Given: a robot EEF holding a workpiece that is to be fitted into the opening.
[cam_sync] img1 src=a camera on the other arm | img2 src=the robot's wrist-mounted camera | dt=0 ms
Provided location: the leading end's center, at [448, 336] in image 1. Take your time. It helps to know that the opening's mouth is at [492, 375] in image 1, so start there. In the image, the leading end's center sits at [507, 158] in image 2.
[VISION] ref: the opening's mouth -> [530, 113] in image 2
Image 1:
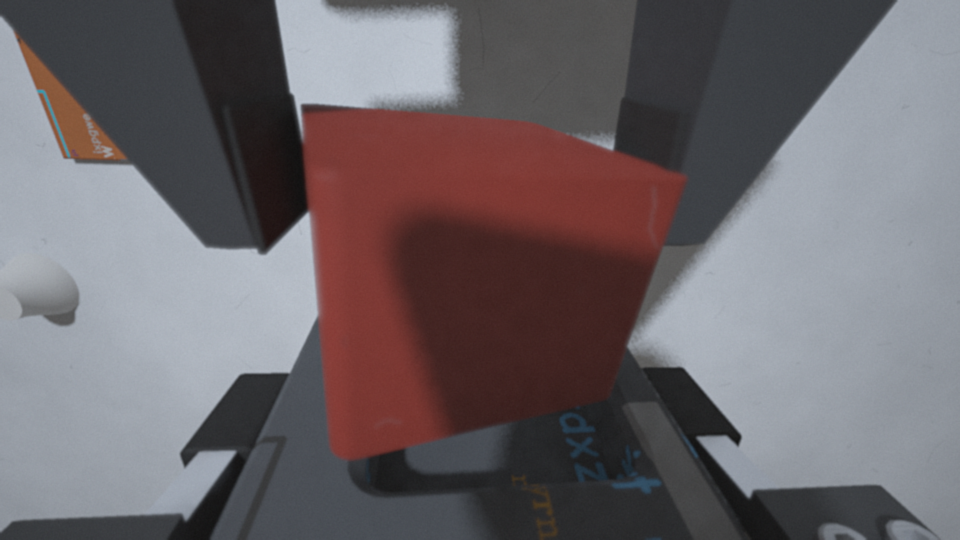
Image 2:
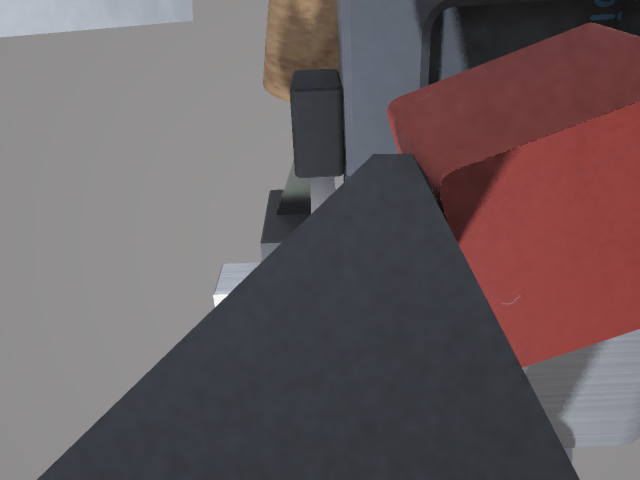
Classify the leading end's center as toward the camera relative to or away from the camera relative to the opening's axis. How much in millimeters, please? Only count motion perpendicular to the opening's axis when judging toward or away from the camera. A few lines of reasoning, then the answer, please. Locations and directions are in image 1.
Image 1: leading end at [448, 336], opening at [492, 375]
Image 2: leading end at [507, 158], opening at [530, 113]
Let g be the gap along the axis, d the offset away from image 1's camera, and s the offset to the right in image 1
s ≈ -7.3 mm
In image 1 it looks 5.2 mm out along the axis: 0.75 g + 0.66 d + 0.05 s = 5.2
In image 2 it looks 2.6 mm out along the axis: 0.48 g - 0.5 d + 0.72 s = 2.6
Solving: g = 11.5 mm, d = -4.7 mm
=> Toward, 4.7 mm
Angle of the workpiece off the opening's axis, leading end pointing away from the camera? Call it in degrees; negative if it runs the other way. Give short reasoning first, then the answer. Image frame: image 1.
If it were straight, the workpiece would be seen about 53° from end-on
It's seen about 54° from end-on
Its tail end leans 54 - 53 = 1° away from the camera, so its leading end points toward the camera
=> -1
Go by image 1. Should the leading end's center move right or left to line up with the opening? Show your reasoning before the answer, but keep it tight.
Leading end at [448, 336], opening at [492, 375]
Gap along the axis ≈ 11.4 mm
Pushed straight in, it lands at [448, 393]
Its miss has a component of 43.4 px left
Scale that way ≈ 5.97 px/mm
Offset = 43.4 / 5.97 = 7.3 mm
=> Right
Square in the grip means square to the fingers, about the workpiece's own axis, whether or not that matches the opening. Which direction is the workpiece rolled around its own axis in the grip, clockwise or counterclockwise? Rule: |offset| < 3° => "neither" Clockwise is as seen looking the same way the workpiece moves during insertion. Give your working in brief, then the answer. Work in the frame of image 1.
Across its leading end, its midline runs from [321, 353] to [550, 322]
Square in the fingers, that would run from [326, 327] to [563, 343]
So it's rolled about 19° counterclockwise
=> Counterclockwise
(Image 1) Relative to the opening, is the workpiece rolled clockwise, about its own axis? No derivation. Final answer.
No
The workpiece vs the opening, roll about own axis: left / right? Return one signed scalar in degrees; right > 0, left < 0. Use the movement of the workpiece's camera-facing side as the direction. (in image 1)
17
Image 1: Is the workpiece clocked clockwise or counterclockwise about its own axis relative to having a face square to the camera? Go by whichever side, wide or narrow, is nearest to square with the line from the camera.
Counterclockwise
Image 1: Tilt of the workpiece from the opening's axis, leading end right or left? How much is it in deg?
Left, 4°
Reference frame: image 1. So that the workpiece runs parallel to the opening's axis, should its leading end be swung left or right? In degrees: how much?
Right, 4°
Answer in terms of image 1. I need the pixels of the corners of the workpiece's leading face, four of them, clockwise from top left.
[315, 288], [505, 273], [618, 397], [331, 465]
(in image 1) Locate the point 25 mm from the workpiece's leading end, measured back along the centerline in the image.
[465, 166]
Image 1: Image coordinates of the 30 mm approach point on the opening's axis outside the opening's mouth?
[504, 208]
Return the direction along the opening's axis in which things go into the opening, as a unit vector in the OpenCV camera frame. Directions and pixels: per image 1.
[-0.04, 0.88, 0.48]
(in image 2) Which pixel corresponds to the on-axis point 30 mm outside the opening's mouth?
[609, 182]
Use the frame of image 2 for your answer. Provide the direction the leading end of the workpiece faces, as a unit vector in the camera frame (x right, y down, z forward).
[-0.10, -0.52, 0.85]
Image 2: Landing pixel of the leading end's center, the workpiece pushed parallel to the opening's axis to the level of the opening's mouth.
[487, 135]
